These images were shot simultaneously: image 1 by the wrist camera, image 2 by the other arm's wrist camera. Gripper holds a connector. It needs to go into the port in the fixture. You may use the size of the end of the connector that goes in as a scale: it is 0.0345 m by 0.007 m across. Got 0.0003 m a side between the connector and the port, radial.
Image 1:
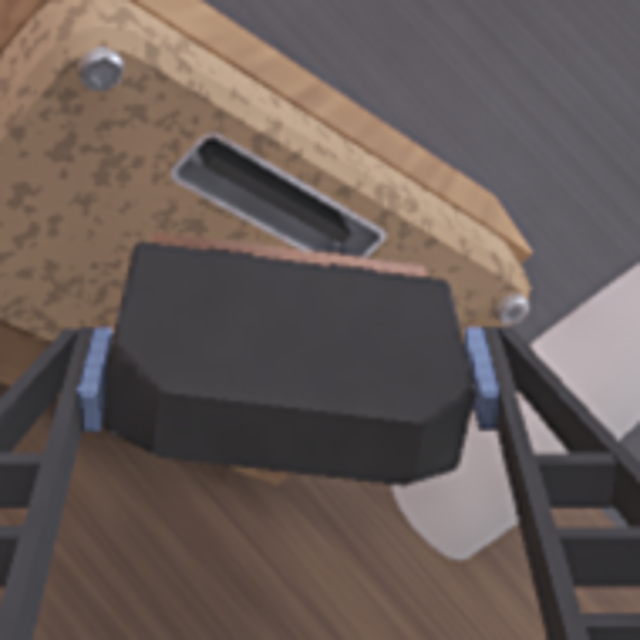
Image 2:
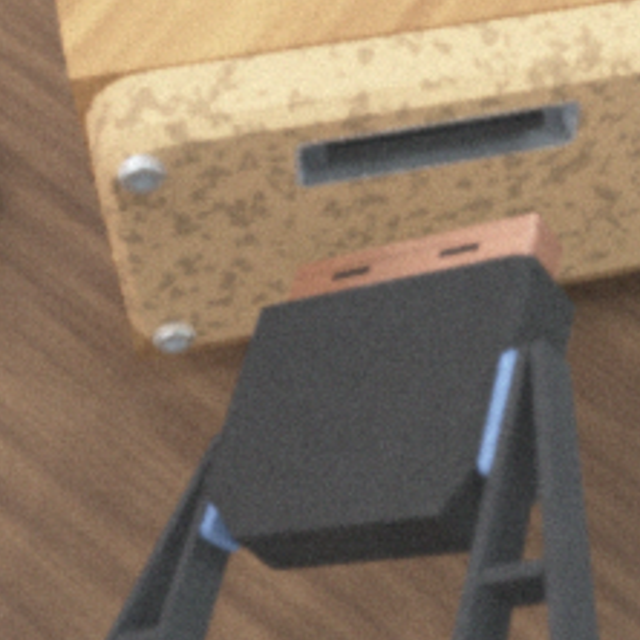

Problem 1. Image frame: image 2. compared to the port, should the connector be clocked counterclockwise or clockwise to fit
clockwise
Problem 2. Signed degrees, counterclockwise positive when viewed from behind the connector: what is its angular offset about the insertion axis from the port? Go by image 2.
+34
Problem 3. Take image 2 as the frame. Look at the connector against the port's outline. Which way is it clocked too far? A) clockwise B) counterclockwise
B
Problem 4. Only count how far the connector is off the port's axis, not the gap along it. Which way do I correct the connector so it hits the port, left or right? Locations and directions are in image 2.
right
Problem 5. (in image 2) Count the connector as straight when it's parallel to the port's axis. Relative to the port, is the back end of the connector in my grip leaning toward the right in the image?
No
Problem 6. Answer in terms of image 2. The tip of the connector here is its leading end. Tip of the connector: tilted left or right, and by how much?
Right by 25°
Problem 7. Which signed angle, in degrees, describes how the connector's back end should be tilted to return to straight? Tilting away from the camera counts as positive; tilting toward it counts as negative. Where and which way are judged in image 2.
+7°
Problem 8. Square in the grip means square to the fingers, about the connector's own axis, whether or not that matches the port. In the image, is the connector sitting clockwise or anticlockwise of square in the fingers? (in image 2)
clockwise
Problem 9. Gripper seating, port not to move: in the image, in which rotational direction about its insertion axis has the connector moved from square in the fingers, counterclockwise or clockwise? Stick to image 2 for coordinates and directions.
Clockwise
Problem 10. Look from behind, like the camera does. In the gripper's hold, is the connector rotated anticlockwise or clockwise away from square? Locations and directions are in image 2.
It's rotated clockwise by 8 degrees.
